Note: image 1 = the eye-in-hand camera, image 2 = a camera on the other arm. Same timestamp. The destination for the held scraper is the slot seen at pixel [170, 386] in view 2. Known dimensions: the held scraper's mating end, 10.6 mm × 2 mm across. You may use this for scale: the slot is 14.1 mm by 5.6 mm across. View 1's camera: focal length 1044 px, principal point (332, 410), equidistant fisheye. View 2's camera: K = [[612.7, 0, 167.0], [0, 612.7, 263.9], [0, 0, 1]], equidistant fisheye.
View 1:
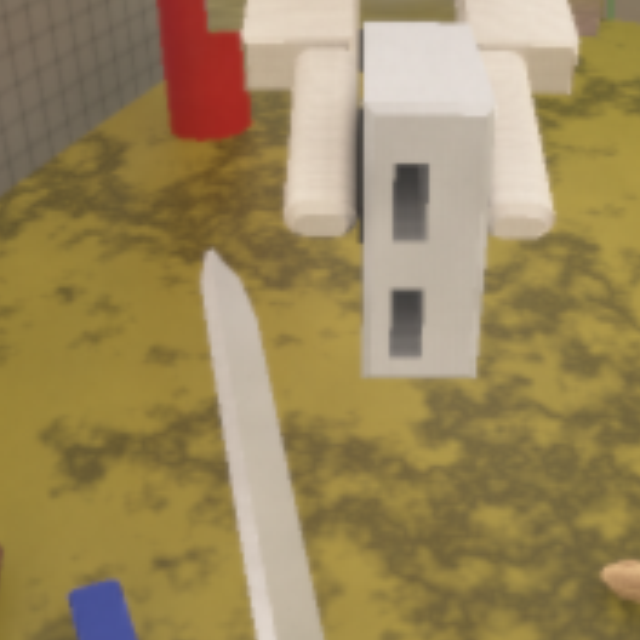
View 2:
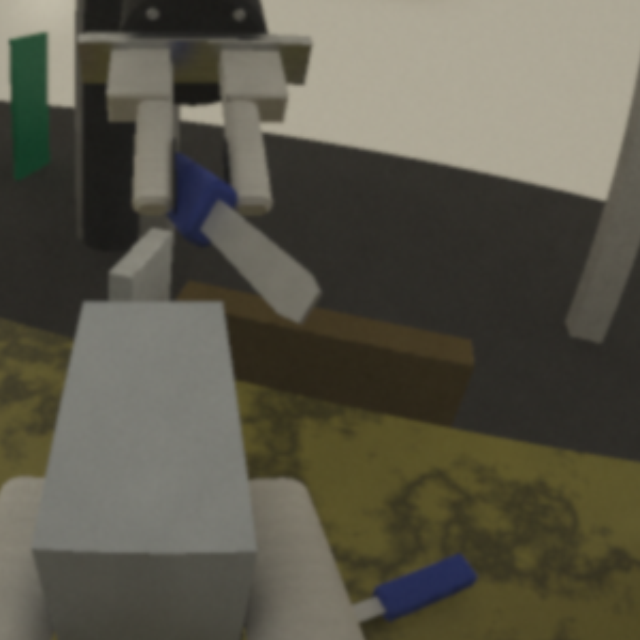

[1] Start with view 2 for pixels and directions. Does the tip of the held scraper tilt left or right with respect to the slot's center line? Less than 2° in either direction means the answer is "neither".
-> Right
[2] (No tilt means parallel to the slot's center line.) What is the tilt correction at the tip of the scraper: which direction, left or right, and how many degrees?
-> Left, 13°
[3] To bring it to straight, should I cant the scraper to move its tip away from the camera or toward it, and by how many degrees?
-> Tip away from the camera, 5°
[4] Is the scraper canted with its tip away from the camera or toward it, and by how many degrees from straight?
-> Tip toward the camera, 5°
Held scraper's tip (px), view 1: (223, 266)
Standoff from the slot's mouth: 22.3 mm
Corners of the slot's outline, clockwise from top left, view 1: (393, 163), (429, 164), (426, 242), (392, 242)
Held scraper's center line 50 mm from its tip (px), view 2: (234, 236)
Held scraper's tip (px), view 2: (310, 308)
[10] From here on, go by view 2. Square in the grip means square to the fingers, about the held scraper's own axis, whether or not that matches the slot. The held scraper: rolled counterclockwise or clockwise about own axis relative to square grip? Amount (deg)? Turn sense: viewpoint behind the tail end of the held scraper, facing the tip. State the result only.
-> Counterclockwise, 31°
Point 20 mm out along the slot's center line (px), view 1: (416, 265)
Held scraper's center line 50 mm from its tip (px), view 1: (274, 546)
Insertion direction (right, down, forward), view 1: [0.02, -0.61, 0.79]
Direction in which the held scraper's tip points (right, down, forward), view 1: [-0.18, -0.70, 0.69]
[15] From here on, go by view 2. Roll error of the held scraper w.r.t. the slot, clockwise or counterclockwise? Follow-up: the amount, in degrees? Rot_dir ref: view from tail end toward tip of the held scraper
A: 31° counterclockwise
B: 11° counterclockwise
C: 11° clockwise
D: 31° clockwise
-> A
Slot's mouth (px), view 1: (410, 203)
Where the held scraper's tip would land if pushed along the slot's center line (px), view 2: (336, 378)
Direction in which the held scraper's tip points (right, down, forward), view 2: [0.20, 0.32, -0.92]
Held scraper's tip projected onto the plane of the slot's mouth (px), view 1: (238, 197)
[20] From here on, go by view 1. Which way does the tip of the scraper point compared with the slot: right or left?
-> Left
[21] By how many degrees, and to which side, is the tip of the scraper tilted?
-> 12° to the left
